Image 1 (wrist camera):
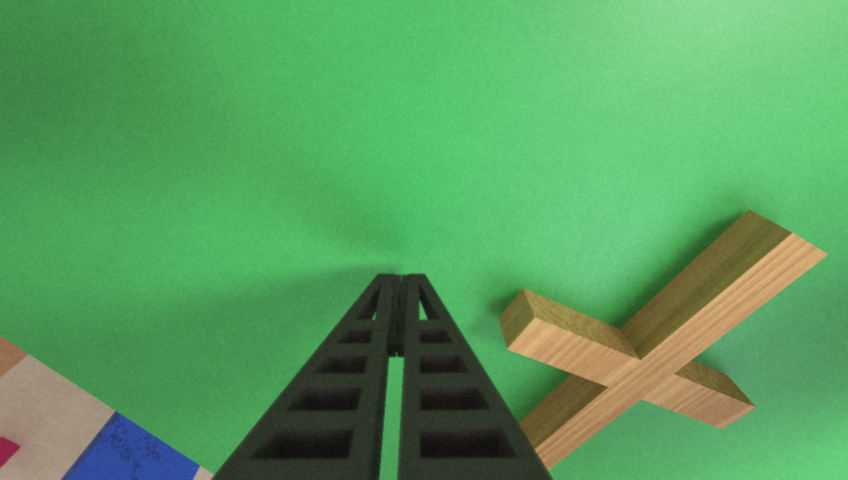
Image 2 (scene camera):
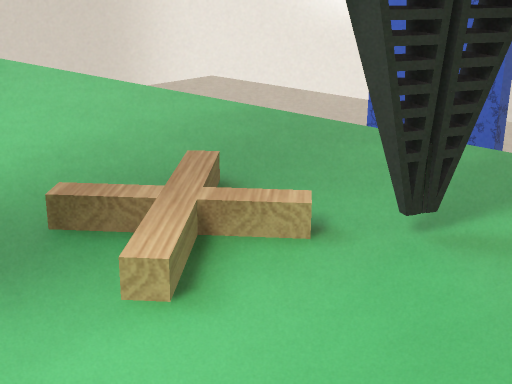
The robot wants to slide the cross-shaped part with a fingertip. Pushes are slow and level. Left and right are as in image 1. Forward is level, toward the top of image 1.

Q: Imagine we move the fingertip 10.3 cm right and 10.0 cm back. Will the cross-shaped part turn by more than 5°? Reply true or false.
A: true
